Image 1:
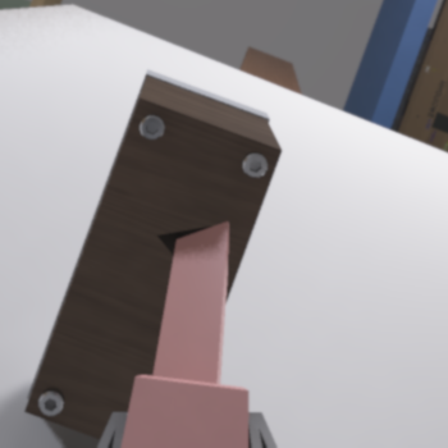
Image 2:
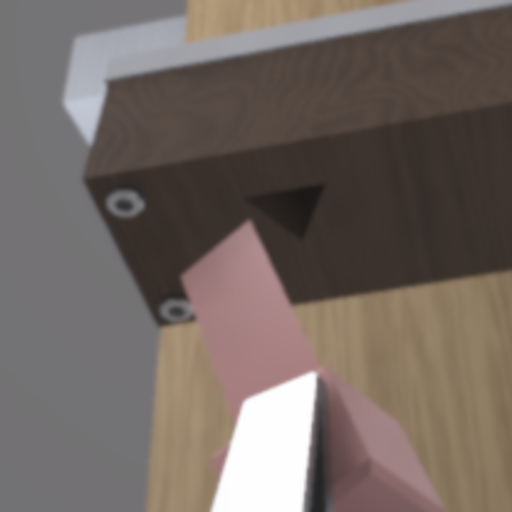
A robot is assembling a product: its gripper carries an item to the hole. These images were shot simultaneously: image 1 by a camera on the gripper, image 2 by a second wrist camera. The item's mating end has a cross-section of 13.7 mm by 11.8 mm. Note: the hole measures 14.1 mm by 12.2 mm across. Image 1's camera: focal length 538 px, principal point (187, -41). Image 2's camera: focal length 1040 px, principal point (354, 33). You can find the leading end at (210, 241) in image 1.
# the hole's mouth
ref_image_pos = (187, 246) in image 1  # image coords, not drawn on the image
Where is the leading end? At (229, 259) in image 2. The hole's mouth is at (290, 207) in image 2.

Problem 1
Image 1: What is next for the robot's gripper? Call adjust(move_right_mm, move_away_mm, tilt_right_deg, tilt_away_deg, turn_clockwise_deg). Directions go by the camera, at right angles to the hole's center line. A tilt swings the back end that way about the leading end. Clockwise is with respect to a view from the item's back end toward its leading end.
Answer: adjust(-5.7, 7.1, 8, -20, 20)
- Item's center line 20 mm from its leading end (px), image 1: (202, 327)
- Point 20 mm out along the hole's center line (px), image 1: (187, 296)
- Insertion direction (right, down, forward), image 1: [0.00, 0.00, 1.00]
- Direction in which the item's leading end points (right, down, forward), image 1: [0.13, -0.34, 0.93]
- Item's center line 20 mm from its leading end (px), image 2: (269, 352)
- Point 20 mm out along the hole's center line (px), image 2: (286, 304)
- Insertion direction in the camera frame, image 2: [-0.02, -0.59, 0.81]
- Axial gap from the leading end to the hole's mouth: 11.6 mm
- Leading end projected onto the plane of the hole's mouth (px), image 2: (234, 205)
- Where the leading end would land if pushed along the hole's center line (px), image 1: (208, 217)

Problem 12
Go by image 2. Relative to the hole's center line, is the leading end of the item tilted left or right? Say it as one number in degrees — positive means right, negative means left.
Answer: -20.3

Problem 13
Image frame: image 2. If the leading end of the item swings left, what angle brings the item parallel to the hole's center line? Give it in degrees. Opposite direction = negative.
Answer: -20.3
